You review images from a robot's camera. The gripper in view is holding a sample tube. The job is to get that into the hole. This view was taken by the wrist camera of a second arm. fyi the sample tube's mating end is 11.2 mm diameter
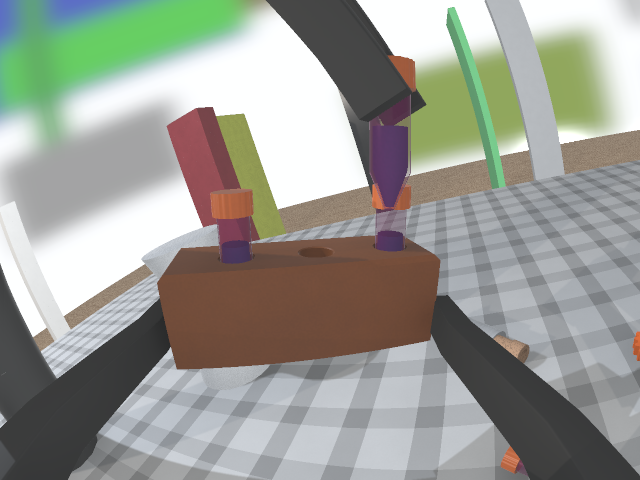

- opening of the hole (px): (316, 251)
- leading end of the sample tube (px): (389, 209)
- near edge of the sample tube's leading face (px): (389, 210)
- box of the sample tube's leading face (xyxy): [384, 208, 394, 210]
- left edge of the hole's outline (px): (298, 251)
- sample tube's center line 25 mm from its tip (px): (390, 116)
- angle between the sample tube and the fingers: 32 degrees
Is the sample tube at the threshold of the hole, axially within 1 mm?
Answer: no
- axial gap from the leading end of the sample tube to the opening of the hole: 18.9 mm
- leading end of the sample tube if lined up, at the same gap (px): (315, 198)
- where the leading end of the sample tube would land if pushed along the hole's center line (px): (386, 274)
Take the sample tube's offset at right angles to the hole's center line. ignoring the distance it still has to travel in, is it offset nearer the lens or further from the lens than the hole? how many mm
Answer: nearer the lens, 20.9 mm
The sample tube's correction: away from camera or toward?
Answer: Away from the camera.
